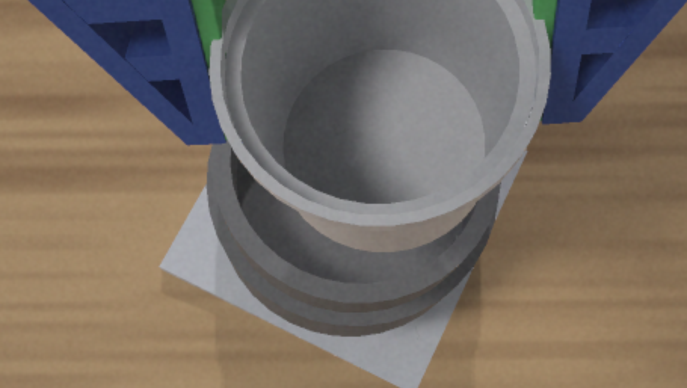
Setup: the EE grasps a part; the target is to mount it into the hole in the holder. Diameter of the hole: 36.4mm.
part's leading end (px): (383, 145)
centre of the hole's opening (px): (358, 157)
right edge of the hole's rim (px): (481, 185)
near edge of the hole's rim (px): (330, 280)
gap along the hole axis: 17.7 mm
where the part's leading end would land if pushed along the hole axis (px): (373, 186)
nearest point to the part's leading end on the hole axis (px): (366, 113)
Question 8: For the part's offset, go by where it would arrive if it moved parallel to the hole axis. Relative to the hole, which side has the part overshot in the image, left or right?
Right
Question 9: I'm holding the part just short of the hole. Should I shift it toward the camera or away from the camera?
I should shift it away from the camera.
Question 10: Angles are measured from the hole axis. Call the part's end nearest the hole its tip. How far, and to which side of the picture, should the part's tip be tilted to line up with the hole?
5.8° to the left
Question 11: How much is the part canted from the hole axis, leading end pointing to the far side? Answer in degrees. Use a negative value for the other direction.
1.9
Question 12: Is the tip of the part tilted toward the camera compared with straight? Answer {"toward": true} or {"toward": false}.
{"toward": false}
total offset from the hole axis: 4.6 mm
